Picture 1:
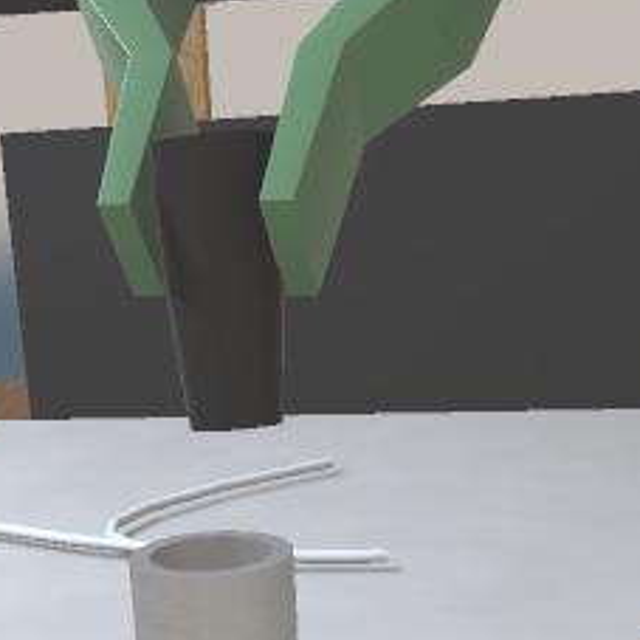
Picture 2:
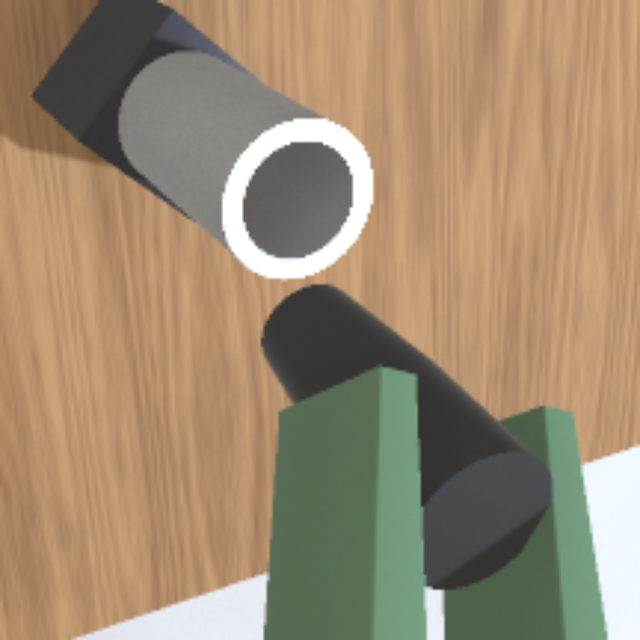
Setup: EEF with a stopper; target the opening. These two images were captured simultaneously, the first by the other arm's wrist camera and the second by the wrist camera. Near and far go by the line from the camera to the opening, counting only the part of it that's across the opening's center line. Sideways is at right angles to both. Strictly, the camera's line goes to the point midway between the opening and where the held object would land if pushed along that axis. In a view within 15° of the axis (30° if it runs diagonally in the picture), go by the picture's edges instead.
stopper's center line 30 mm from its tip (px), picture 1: (215, 178)
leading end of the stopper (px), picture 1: (237, 426)
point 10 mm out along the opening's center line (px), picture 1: (205, 473)
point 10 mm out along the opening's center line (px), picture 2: (338, 228)
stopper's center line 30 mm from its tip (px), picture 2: (454, 492)
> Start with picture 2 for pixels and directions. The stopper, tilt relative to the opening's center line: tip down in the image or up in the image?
up
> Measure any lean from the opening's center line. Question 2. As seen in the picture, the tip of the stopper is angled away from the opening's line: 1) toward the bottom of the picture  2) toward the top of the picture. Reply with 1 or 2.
2
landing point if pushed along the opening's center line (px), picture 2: (259, 286)
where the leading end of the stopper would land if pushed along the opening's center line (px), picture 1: (243, 527)
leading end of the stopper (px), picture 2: (308, 329)
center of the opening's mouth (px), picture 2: (299, 201)
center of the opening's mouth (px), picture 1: (210, 553)
